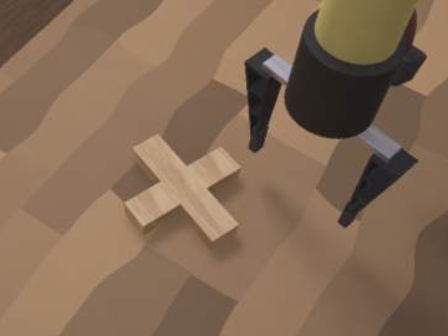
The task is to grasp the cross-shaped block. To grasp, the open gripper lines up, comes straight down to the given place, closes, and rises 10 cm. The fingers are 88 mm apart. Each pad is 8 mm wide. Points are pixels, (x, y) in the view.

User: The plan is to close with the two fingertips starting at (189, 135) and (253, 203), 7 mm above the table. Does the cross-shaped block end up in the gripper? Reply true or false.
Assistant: true
